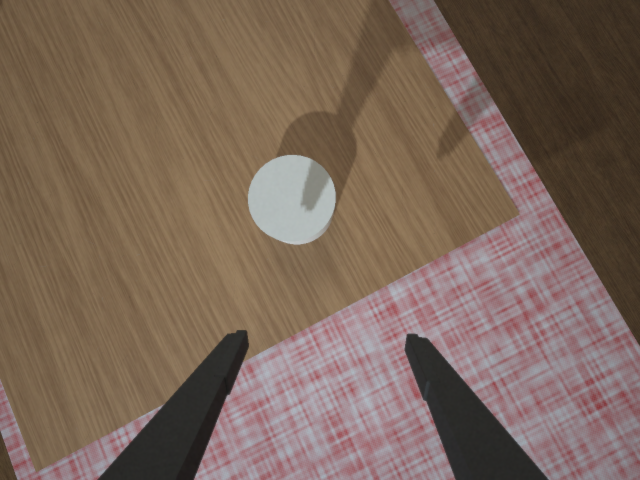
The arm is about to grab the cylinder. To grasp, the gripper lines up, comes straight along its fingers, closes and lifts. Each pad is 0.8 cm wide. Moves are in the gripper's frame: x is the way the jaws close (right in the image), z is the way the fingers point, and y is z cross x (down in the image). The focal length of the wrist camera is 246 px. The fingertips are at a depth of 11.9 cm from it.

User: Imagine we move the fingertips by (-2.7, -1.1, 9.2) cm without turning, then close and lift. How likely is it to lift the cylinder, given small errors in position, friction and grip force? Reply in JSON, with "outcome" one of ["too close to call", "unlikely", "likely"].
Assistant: {"outcome": "unlikely"}
